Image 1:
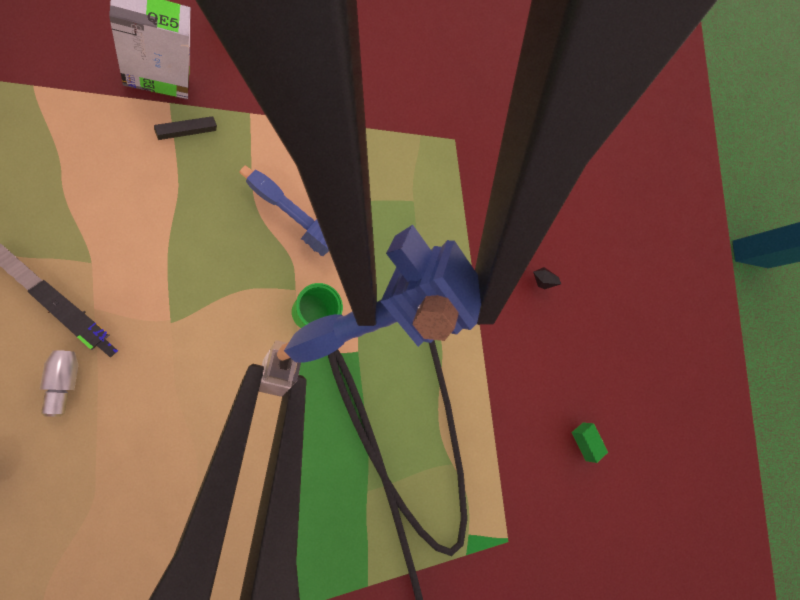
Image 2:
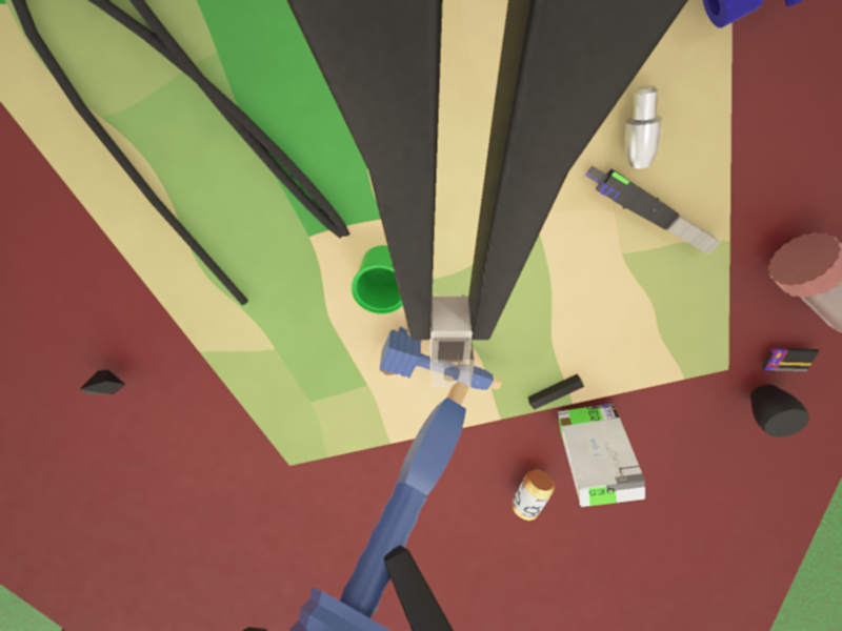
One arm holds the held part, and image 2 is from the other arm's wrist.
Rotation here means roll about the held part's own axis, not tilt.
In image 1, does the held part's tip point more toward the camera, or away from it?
away
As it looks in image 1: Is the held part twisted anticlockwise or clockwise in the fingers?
clockwise
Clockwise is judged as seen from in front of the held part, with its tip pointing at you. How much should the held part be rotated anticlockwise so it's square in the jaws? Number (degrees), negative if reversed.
-25.6
